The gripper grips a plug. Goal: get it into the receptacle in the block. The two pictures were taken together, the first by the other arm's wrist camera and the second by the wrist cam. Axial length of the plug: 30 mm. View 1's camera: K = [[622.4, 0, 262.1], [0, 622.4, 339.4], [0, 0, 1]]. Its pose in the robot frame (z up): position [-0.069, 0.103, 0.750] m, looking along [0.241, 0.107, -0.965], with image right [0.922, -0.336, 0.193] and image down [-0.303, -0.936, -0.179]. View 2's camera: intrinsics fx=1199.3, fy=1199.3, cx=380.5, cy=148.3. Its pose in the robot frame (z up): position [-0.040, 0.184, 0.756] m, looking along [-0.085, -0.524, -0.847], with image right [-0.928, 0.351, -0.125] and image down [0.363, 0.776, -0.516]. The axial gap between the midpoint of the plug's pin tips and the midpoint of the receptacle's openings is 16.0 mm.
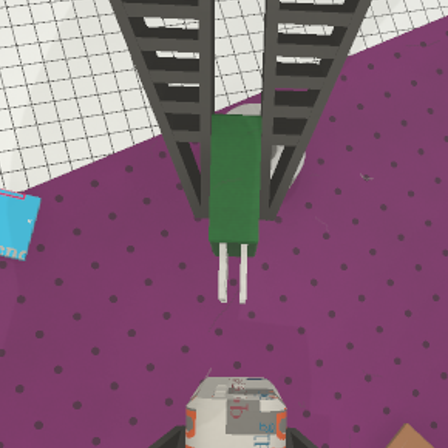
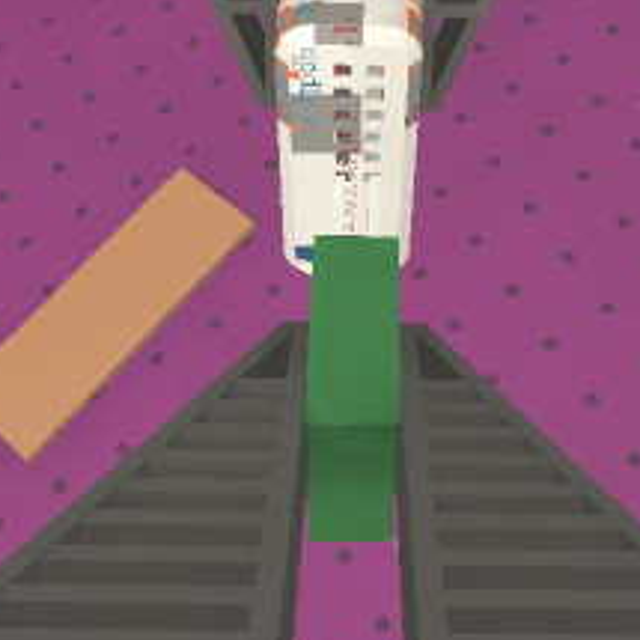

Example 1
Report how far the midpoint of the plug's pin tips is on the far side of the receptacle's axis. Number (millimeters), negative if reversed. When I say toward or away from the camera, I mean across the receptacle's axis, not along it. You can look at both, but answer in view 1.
0.0
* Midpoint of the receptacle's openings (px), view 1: (230, 390)
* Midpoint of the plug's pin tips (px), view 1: (232, 301)
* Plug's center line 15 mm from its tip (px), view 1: (234, 217)
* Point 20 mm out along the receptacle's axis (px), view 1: (233, 278)
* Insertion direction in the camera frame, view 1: [-0.03, 1.00, 0.03]
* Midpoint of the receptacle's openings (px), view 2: (358, 127)
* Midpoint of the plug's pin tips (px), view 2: (356, 233)
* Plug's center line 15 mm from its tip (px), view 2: (353, 351)
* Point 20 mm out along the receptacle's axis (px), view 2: (355, 263)
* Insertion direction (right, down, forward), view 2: [0.00, -0.72, 0.69]
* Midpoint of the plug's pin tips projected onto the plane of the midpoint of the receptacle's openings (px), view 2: (358, 127)
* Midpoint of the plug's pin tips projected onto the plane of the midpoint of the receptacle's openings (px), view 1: (230, 390)

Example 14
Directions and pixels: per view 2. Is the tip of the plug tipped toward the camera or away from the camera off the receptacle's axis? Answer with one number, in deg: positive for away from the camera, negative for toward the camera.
0

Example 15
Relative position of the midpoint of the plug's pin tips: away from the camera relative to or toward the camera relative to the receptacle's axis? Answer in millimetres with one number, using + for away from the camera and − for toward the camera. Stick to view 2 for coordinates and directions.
0.0
